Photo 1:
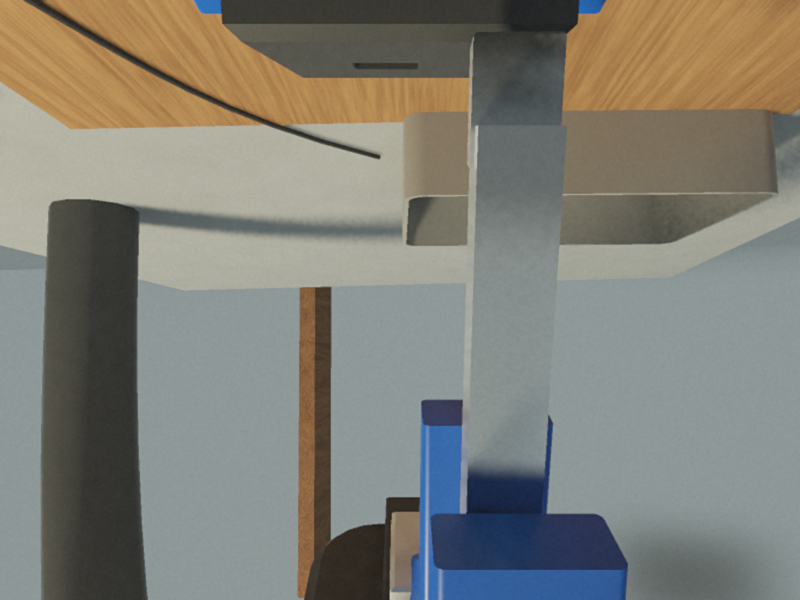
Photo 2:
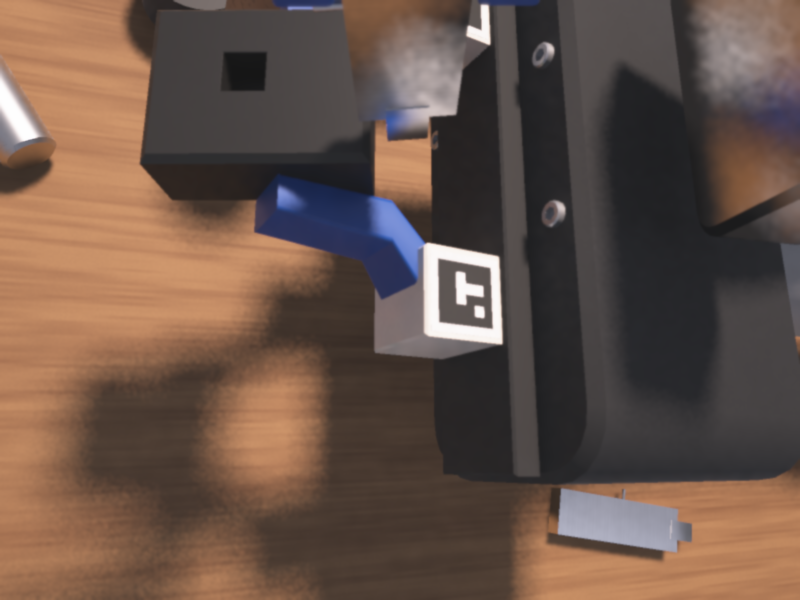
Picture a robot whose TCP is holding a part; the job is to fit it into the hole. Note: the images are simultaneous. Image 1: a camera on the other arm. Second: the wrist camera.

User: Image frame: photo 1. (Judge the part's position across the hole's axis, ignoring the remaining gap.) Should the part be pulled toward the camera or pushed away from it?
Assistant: pushed
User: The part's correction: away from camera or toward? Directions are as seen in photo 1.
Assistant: Away from the camera.
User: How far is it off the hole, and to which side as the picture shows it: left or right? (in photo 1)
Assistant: 11.7 mm to the right
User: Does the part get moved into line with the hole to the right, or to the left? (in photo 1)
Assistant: left
